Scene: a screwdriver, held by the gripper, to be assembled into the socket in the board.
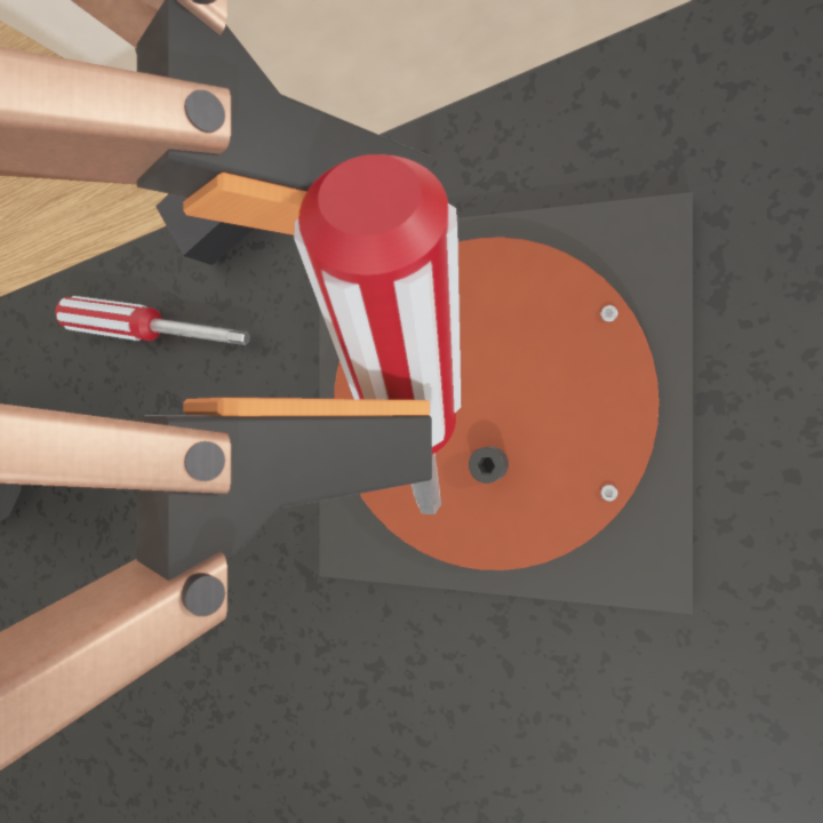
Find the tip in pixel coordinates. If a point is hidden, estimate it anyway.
(429, 504)
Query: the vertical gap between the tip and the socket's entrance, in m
0.085
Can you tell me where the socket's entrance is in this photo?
(485, 465)
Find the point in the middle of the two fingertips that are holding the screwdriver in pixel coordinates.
(405, 322)
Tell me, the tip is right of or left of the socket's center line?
right
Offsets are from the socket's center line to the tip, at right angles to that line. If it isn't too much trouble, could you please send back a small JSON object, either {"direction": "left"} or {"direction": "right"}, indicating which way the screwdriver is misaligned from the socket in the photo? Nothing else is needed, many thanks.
{"direction": "right"}
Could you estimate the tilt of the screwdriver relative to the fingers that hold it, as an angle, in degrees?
52
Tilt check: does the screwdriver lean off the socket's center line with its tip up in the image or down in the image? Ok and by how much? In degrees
24 degrees down
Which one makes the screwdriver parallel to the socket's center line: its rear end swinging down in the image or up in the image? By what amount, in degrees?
24 degrees down
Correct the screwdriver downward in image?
No
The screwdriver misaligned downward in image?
Yes
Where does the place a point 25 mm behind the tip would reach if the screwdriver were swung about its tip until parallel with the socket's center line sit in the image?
(396, 516)
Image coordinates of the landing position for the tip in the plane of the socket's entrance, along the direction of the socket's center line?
(497, 476)
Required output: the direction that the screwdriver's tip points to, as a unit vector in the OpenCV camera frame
[0.08, 0.40, 0.91]
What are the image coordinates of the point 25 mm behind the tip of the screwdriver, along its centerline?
(423, 477)
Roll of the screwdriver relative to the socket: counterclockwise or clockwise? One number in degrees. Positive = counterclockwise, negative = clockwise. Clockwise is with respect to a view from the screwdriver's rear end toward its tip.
0
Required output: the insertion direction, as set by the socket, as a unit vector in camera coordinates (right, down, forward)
[0.36, 0.00, 0.93]
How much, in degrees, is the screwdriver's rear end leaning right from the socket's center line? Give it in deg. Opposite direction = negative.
15
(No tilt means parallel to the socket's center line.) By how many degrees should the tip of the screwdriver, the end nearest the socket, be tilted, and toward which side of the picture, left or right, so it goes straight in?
15° to the right
